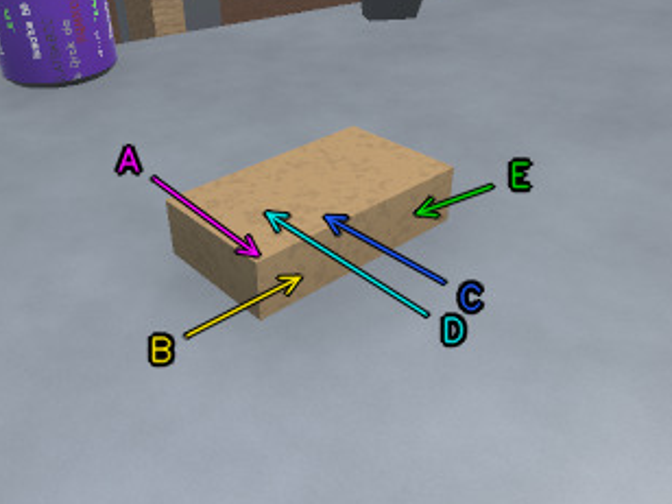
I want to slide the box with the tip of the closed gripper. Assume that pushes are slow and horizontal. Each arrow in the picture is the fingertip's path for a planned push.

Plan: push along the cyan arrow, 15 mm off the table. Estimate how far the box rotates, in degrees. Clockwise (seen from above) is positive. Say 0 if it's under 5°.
36
